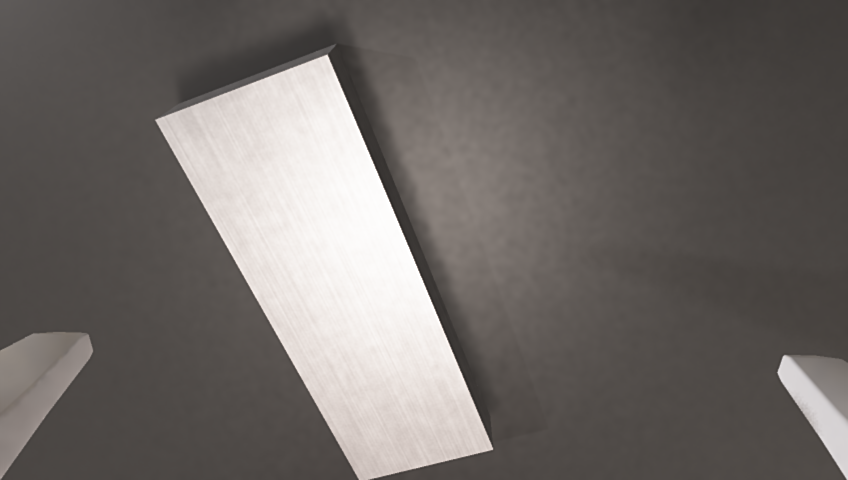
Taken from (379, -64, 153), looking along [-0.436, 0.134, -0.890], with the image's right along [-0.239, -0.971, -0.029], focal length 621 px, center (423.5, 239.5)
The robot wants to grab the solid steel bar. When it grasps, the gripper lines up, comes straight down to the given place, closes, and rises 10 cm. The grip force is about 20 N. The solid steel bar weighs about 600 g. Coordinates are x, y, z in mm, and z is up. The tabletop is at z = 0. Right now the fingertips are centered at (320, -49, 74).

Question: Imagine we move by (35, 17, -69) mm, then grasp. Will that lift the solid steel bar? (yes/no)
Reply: no
